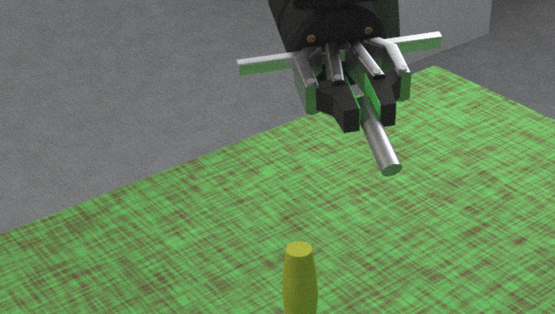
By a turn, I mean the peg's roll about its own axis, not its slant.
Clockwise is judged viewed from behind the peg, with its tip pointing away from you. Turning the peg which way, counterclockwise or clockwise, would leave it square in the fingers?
counterclockwise

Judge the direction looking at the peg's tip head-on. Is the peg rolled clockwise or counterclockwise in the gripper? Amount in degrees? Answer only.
counterclockwise, 15 deg
